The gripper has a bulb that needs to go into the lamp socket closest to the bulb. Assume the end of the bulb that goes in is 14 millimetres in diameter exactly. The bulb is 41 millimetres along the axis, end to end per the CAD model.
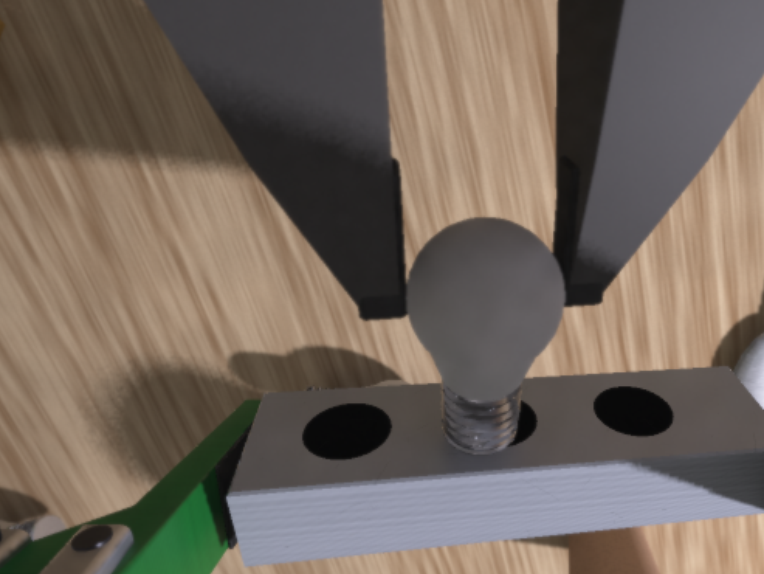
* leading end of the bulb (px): (479, 427)
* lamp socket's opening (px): (496, 419)
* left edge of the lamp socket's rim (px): (454, 419)
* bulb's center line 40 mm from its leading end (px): (488, 235)
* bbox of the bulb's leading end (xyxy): [442, 400, 516, 457]
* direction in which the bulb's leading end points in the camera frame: [-0.07, 0.81, 0.59]
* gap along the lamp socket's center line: 1.0 mm
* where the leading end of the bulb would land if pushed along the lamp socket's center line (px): (479, 432)
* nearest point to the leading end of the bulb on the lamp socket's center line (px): (496, 415)
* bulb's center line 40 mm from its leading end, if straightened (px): (482, 218)
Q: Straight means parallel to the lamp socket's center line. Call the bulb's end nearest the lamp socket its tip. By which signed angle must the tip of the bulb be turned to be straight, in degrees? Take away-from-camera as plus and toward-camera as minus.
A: -8°
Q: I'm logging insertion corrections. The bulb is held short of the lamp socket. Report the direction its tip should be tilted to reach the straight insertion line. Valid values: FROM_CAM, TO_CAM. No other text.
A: TO_CAM
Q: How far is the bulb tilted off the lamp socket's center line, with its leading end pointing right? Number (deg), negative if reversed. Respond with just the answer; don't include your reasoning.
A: -1
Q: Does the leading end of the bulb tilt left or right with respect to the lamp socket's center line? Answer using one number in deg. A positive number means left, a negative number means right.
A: 1
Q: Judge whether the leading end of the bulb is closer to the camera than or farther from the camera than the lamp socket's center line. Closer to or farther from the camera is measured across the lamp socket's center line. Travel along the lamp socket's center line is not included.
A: closer
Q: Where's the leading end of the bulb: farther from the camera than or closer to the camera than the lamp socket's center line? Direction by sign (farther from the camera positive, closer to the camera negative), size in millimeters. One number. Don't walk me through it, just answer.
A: -3.6
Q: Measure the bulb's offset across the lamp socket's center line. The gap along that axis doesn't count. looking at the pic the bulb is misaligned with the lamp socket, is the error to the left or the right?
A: to the left
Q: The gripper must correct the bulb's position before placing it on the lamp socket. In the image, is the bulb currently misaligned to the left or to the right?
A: To the left
